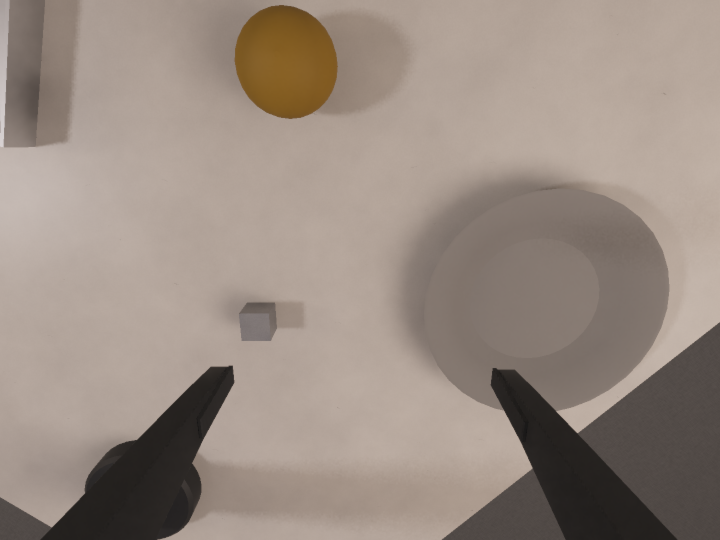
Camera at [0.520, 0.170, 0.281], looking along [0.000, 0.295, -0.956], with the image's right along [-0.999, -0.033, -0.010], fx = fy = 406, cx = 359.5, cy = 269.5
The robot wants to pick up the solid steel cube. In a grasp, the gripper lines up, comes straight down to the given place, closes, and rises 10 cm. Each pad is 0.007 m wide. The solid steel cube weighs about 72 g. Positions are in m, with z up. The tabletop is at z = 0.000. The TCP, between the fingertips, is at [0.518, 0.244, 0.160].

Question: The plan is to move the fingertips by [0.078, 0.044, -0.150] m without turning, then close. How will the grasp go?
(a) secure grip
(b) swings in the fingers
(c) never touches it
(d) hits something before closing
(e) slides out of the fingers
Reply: a
